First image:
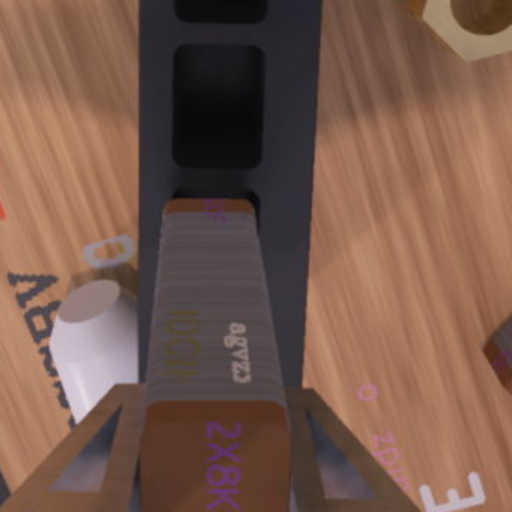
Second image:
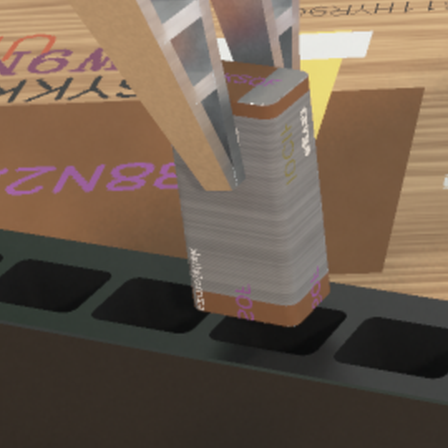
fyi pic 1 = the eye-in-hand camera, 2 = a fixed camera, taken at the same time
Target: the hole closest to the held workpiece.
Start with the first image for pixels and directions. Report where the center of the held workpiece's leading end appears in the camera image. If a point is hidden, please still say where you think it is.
[208, 257]
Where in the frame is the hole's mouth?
[214, 246]
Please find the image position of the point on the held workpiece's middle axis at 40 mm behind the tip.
[213, 467]
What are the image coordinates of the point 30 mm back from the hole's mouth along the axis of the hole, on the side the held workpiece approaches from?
[212, 365]
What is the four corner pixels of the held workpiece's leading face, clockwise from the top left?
[163, 198], [254, 198], [251, 314], [164, 314]
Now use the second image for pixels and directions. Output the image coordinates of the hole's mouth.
[278, 325]
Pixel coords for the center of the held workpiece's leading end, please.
[262, 298]
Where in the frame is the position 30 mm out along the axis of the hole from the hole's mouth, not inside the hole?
[255, 188]
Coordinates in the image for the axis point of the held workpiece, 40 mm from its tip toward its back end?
[239, 108]
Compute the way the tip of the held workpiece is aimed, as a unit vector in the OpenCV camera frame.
[0.04, 0.88, 0.48]
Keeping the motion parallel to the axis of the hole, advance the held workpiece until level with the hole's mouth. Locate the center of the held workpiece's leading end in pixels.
[267, 326]
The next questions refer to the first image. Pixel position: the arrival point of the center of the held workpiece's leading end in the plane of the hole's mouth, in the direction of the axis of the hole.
[208, 237]
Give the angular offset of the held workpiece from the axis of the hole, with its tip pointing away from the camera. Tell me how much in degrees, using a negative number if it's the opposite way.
-1
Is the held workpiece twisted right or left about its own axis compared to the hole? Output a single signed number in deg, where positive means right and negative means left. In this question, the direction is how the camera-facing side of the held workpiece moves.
-1
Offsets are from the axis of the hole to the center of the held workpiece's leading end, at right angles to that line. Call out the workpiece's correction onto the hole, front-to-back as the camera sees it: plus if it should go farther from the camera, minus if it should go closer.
+1.7 mm
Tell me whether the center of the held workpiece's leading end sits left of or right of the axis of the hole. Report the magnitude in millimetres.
left, 1.1 mm
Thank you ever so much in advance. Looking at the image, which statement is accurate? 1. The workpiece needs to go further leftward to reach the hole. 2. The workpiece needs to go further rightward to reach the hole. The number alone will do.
2
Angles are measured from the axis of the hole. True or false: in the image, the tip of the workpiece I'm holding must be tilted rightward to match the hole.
True
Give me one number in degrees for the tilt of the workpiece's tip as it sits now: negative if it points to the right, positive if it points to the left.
+2°
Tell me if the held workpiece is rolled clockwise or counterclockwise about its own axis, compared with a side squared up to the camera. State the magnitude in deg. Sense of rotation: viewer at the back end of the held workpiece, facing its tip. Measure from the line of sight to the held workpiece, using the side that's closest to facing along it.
clockwise, 2 degrees
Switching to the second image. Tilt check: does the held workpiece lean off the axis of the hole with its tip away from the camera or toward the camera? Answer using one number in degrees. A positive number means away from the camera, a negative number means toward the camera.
-1
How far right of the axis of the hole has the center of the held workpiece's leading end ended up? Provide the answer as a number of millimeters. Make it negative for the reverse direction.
-2.0
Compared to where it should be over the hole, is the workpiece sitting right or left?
left
